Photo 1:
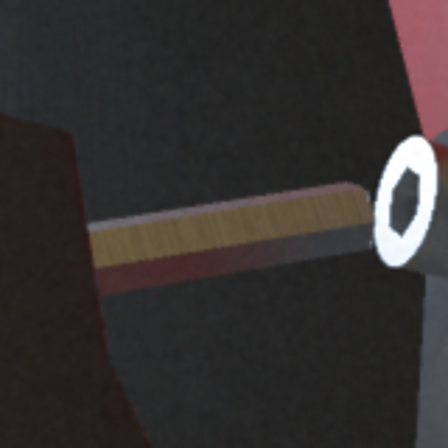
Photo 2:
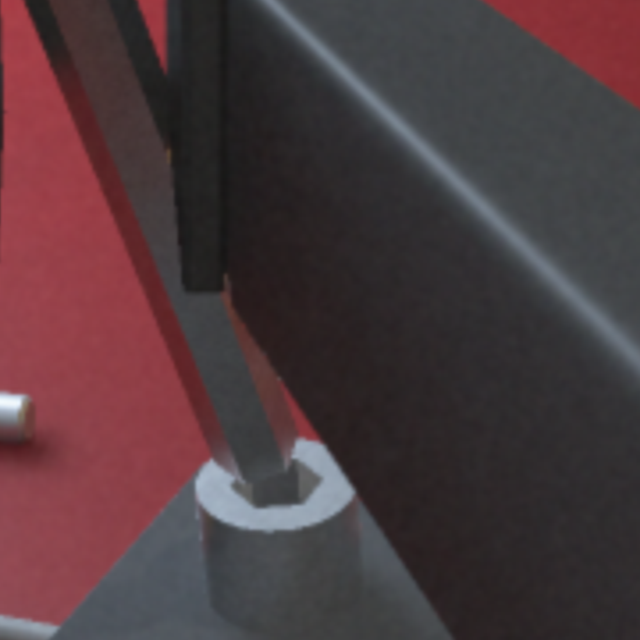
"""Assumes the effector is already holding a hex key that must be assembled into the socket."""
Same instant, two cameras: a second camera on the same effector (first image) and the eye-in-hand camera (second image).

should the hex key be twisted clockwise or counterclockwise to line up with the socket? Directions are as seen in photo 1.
clockwise

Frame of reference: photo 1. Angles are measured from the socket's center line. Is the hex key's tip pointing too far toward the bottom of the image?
No

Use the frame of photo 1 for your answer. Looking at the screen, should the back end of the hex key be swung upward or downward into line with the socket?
upward

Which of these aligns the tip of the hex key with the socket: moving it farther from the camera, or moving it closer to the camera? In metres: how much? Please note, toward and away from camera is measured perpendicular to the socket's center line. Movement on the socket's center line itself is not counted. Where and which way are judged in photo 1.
0.0005 m farther

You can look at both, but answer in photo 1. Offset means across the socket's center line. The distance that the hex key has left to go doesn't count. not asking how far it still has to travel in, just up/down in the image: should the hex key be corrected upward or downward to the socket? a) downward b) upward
b

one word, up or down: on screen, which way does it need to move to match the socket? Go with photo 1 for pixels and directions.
up

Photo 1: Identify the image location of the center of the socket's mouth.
(404, 201)

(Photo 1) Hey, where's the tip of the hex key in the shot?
(361, 214)

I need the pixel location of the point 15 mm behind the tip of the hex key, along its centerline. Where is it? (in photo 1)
(200, 241)

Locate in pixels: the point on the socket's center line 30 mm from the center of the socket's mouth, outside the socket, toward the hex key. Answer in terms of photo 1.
(74, 122)

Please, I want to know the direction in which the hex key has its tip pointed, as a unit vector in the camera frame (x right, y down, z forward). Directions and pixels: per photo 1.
[0.96, -0.11, 0.24]

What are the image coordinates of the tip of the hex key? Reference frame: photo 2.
(258, 451)

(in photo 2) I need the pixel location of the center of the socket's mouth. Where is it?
(276, 482)

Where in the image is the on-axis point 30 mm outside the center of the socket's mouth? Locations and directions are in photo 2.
(247, 89)

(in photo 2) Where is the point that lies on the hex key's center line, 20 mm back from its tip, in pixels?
(181, 256)

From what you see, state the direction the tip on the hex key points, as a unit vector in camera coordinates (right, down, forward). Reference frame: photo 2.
[0.28, 0.75, 0.60]

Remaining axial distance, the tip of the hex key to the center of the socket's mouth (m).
0.0037 m

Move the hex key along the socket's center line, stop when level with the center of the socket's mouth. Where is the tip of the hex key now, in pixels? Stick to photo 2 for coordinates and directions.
(261, 497)

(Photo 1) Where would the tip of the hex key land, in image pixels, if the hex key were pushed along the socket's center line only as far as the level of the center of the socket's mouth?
(402, 224)
